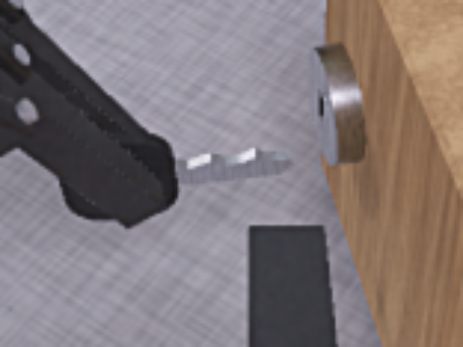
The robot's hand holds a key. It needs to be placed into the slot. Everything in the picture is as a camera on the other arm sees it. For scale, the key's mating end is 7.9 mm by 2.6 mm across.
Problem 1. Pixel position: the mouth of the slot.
(321, 106)
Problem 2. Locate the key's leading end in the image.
(291, 158)
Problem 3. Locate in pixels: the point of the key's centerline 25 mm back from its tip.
(182, 170)
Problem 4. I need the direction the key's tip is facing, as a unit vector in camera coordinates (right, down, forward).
[0.99, -0.11, 0.01]
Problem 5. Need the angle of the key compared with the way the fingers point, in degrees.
64
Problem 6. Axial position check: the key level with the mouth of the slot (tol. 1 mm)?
No
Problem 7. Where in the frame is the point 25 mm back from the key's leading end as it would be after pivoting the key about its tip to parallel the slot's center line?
(183, 178)
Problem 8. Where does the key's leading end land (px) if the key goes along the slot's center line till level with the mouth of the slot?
(321, 152)
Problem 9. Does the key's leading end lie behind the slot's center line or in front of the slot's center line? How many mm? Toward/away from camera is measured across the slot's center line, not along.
Hard to tell from this view: probably between 7.0 mm behind and 23.0 mm behind. A closer look or another angle would help.
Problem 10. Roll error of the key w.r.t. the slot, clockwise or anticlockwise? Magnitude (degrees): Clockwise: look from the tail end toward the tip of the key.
Hard to tell from this view: probably between 19° clockwise and 21° anticlockwise. A closer look or another angle would help.
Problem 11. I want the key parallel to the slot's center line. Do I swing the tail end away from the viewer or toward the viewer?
Toward
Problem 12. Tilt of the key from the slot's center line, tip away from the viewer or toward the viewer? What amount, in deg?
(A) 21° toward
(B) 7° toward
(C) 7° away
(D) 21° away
B
